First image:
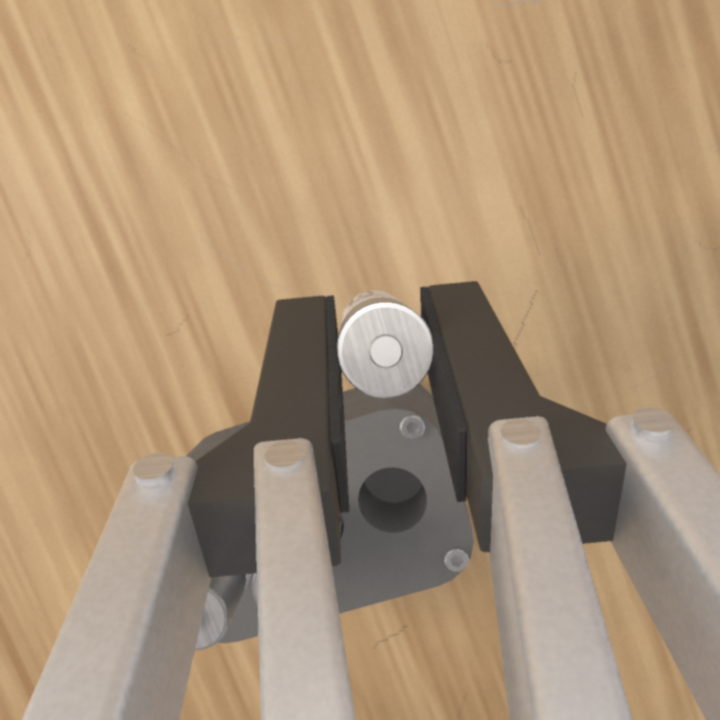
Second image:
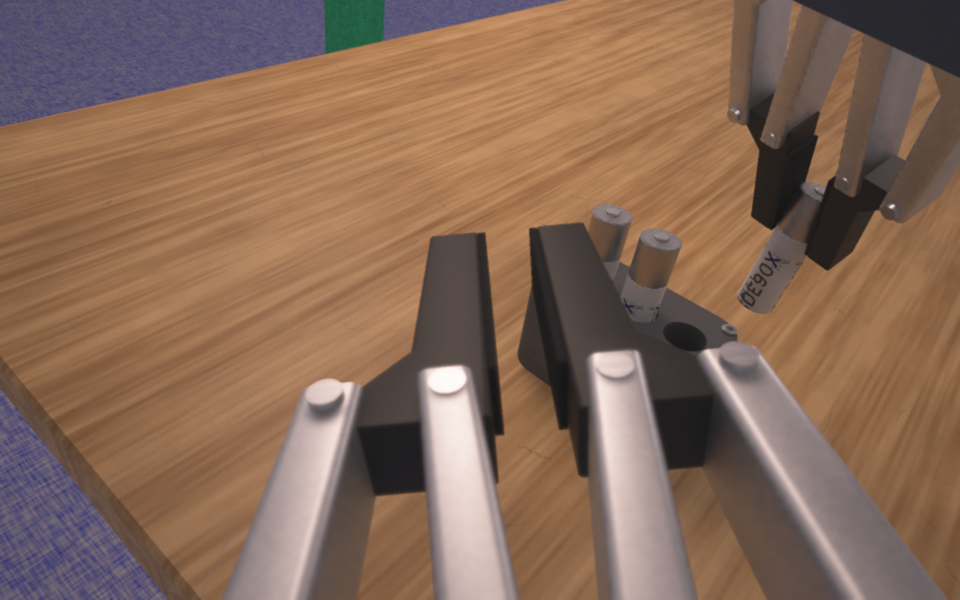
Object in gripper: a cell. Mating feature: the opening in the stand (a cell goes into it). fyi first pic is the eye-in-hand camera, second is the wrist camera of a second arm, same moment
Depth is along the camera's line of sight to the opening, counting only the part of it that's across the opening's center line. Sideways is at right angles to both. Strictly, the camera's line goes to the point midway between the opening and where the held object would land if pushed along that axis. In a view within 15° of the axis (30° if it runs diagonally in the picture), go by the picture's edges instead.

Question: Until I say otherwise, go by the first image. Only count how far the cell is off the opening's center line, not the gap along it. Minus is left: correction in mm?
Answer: 4.3 mm
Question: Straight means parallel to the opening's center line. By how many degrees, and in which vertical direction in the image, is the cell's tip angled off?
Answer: 2° down
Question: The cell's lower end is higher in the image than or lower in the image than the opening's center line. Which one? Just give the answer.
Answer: higher
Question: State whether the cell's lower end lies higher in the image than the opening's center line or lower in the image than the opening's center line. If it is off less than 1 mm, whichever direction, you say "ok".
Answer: higher
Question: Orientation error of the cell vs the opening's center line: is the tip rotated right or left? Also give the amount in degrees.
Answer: 4° left
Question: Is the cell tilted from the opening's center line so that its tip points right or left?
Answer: left
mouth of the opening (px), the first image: (392, 500)
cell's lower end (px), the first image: (374, 323)
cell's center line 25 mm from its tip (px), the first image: (378, 334)
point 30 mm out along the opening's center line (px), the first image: (390, 558)
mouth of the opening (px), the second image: (685, 336)
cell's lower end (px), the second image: (754, 301)
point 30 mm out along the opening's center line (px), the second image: (713, 268)
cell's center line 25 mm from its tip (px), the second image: (785, 251)
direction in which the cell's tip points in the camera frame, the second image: [-0.19, 0.74, 0.64]
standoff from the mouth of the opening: 0.7 mm
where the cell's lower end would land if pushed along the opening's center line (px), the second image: (753, 303)
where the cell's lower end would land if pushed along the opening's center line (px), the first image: (374, 323)
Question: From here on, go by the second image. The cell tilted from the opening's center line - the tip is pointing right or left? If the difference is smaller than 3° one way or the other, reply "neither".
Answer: left
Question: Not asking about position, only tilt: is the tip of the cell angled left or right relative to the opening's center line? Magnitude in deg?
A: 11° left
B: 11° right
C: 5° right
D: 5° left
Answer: D
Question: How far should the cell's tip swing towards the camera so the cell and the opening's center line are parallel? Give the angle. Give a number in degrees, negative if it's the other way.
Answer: 0
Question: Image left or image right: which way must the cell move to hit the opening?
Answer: Image left
